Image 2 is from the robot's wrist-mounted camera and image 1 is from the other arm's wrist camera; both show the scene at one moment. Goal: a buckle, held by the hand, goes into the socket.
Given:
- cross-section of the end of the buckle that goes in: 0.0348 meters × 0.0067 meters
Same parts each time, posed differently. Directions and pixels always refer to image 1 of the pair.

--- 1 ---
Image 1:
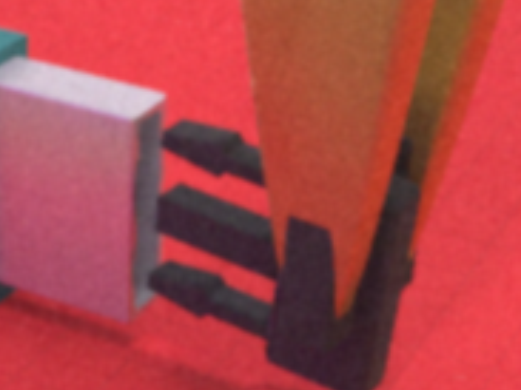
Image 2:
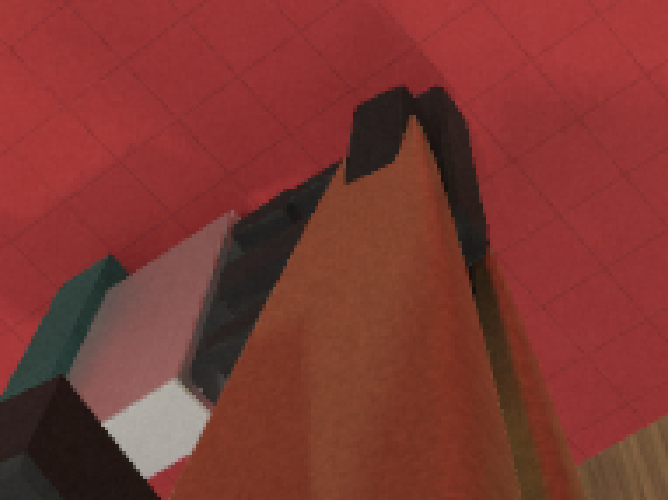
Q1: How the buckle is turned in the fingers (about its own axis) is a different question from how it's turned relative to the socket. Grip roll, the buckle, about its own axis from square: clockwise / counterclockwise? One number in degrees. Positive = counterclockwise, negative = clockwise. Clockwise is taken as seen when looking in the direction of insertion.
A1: 0
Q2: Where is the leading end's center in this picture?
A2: (165, 205)
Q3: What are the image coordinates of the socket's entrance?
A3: (148, 212)
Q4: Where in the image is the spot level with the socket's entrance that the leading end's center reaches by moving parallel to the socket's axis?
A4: (154, 202)
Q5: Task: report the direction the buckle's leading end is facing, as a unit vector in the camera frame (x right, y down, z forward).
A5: [-0.84, -0.35, 0.41]

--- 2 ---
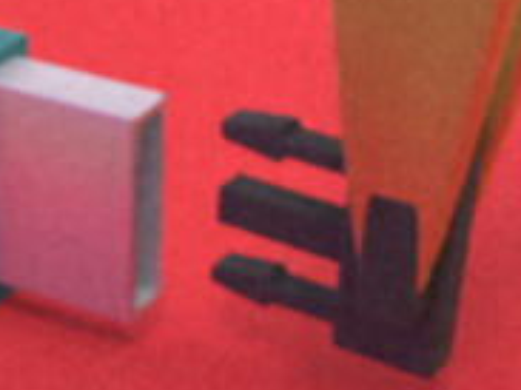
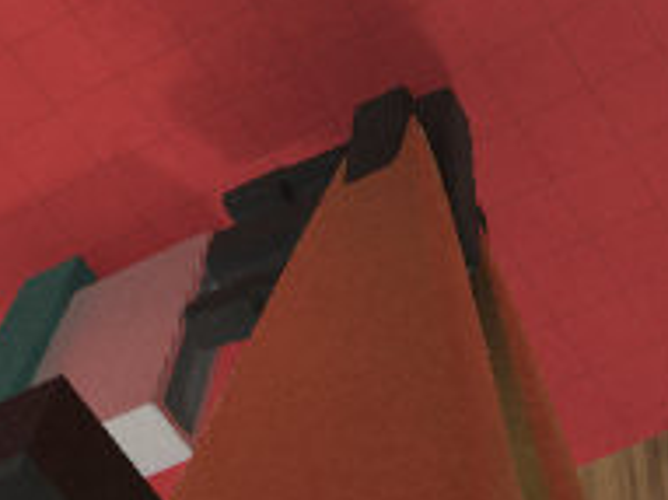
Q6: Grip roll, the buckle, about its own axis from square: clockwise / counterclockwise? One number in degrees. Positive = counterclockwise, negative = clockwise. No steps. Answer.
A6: 0
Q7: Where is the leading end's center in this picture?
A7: (225, 196)
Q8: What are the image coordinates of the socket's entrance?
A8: (148, 212)
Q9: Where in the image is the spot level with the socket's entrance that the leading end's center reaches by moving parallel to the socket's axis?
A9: (178, 183)
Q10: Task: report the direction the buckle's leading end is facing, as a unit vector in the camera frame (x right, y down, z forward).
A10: [-0.85, -0.29, 0.44]

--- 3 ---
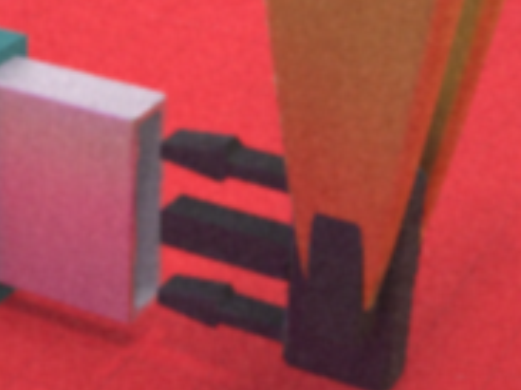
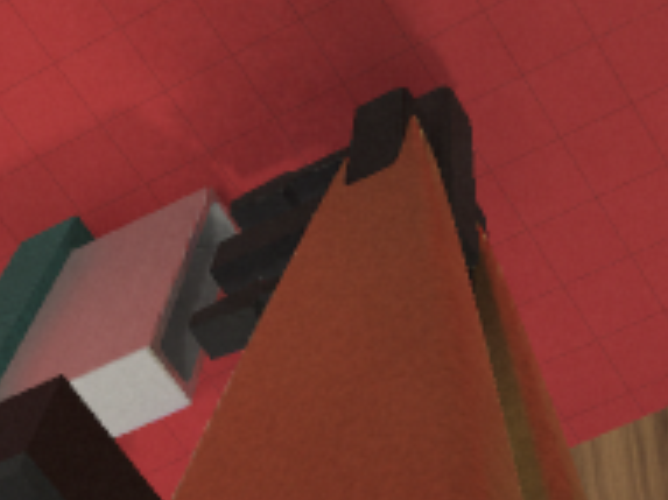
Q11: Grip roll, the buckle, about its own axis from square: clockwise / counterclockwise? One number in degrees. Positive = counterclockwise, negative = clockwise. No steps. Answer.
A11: 0
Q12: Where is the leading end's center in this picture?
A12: (168, 217)
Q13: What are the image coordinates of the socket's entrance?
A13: (148, 212)
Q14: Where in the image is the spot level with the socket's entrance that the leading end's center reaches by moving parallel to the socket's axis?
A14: (148, 212)
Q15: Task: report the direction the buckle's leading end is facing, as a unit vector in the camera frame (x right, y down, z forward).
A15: [-0.88, -0.26, 0.40]

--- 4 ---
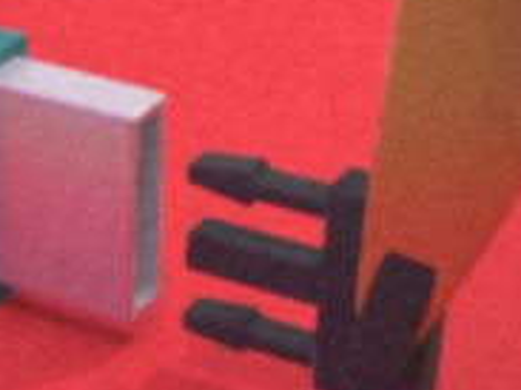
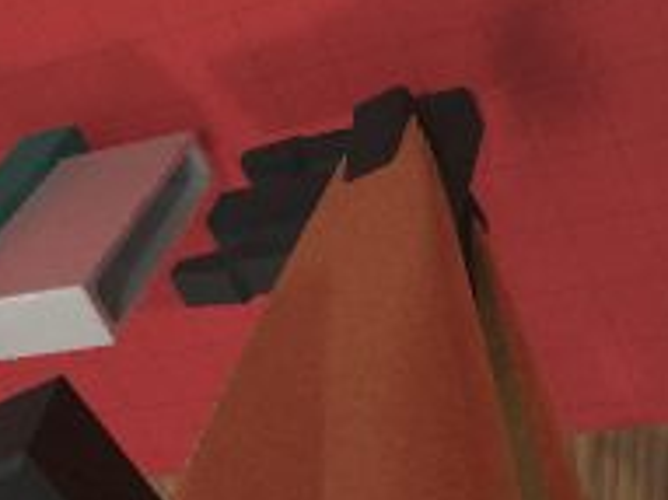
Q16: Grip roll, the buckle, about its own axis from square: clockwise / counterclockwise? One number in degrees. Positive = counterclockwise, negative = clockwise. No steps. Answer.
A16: -1
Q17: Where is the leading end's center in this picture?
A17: (193, 241)
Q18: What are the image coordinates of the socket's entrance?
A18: (148, 212)
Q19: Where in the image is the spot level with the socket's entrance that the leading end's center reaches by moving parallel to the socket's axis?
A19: (140, 225)
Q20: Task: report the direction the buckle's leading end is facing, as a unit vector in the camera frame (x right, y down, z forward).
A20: [-0.89, -0.25, 0.39]

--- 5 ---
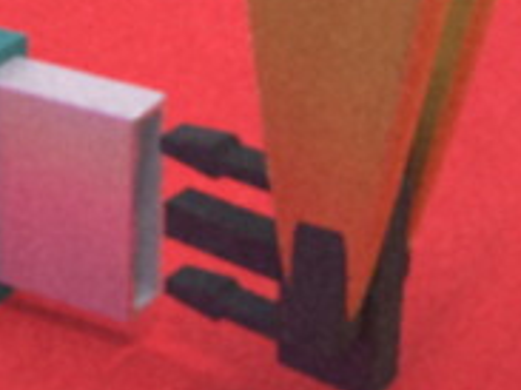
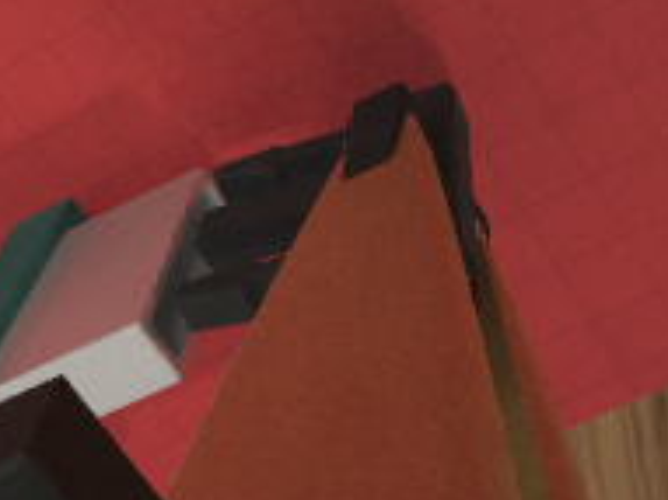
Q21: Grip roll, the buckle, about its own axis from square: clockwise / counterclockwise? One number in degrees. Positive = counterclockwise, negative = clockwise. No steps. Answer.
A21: 3
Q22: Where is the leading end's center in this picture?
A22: (173, 210)
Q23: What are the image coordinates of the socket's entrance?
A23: (148, 212)
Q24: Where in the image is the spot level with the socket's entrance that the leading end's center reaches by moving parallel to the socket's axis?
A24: (154, 204)
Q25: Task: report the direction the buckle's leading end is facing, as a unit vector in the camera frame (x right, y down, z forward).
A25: [-0.79, -0.32, 0.52]
